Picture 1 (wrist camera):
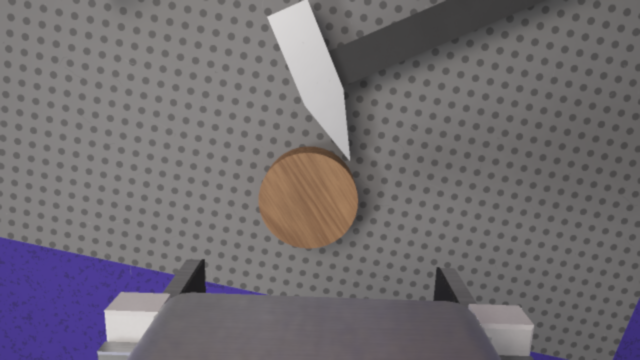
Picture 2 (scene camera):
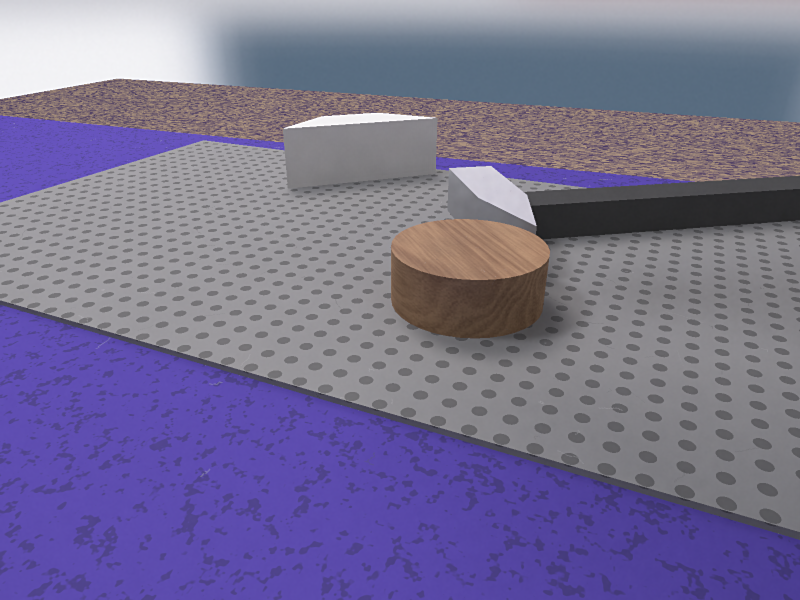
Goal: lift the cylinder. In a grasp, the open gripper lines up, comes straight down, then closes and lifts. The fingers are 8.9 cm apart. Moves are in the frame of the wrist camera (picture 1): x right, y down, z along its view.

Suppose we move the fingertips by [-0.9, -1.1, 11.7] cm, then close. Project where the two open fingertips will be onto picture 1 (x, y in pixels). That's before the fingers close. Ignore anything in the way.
[236, 226] and [375, 231]

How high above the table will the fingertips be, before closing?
1.3 cm

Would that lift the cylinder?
Yes

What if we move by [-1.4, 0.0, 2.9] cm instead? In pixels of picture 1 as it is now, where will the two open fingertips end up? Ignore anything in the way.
[190, 270] and [386, 276]

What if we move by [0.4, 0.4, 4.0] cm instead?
[235, 275] and [421, 282]
